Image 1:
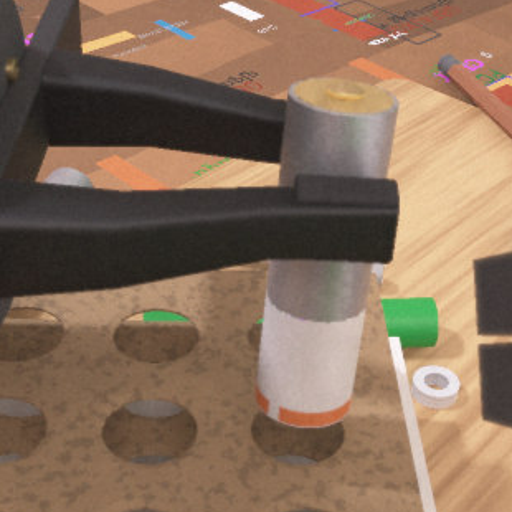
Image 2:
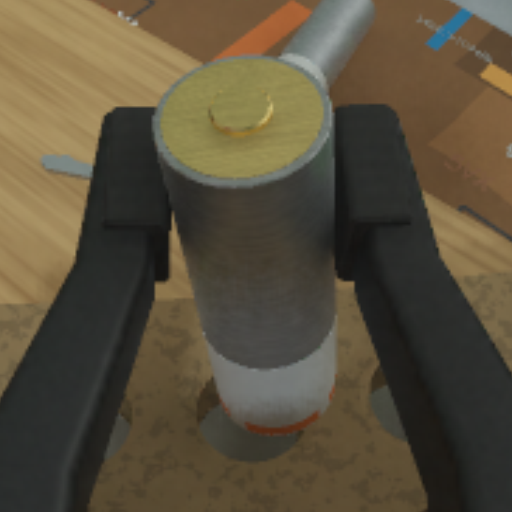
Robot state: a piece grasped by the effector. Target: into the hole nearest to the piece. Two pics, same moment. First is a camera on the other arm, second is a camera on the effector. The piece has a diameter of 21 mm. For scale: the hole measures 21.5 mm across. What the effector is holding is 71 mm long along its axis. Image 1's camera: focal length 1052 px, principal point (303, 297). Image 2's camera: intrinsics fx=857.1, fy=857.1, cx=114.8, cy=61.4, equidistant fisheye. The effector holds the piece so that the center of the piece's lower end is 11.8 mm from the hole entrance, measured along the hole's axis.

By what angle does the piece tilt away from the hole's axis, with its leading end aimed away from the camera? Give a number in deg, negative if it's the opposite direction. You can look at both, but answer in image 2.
-1

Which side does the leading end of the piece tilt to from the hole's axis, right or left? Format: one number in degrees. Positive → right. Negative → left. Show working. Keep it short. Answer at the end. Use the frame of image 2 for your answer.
Leading end at (276, 383)
50 mm back along its center line: (255, 218)
If it were straight, that would be at (309, 228)
The difference has a component of 54.3 px left
At about 7.57 px/mm, that's 54.3 / 7.57 = 7.2 mm
Its back end leans asin(7.2 / 50) = 8° that way, so its leading end points right
Answer: 8
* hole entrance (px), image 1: (298, 427)
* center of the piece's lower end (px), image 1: (302, 400)
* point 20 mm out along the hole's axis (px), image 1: (304, 361)
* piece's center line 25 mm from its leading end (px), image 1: (315, 302)
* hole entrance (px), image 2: (252, 408)
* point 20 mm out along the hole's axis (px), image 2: (260, 365)
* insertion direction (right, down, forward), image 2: [0.07, 0.71, 0.70]
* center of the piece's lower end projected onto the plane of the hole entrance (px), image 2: (271, 407)
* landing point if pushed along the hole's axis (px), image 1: (298, 438)

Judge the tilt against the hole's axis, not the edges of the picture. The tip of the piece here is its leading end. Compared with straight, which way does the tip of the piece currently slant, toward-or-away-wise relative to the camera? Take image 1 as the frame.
Toward the camera

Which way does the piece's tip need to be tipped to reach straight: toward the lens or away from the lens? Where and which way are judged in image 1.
Away from the lens, by 8°.
